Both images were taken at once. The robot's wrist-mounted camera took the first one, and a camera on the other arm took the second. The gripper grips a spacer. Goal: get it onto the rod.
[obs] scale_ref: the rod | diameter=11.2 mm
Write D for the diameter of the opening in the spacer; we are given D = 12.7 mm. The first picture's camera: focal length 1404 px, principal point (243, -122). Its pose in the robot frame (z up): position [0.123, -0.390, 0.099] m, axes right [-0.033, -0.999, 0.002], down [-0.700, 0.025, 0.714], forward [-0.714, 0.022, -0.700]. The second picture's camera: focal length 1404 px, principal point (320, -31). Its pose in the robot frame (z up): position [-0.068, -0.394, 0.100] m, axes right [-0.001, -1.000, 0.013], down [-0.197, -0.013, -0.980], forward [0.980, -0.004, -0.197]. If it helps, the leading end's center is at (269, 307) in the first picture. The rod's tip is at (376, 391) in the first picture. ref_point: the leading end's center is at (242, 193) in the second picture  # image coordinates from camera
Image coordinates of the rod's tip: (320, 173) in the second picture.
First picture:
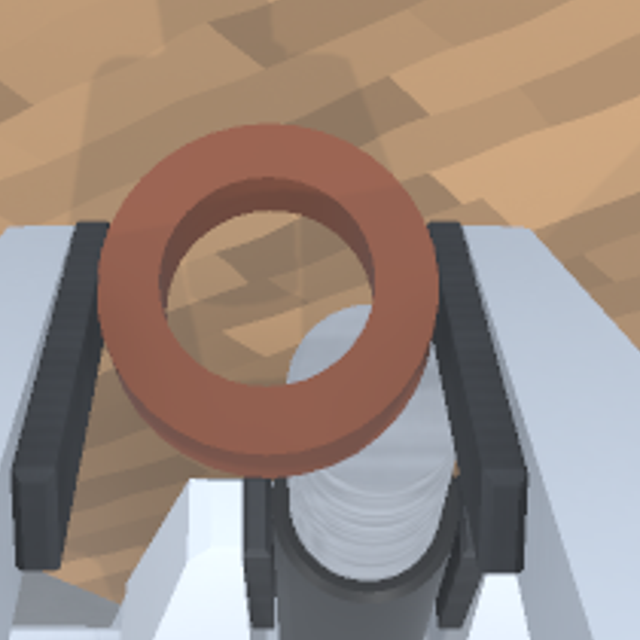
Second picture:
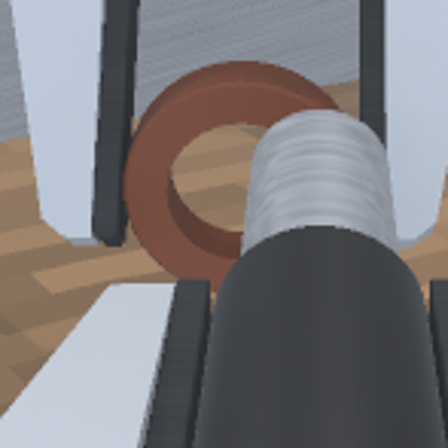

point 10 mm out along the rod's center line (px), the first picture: (384, 328)
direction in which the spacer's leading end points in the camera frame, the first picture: [0.05, 0.61, 0.79]
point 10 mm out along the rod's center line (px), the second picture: (320, 125)
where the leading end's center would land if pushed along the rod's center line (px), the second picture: (239, 215)
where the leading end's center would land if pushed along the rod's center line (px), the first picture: (270, 334)
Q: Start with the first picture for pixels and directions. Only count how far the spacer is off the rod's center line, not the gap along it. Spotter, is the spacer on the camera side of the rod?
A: No
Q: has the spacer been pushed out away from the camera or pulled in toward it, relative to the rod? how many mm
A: pushed out away from the camera, 3.3 mm
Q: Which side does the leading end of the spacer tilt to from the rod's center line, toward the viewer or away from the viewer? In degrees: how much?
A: away, 2°
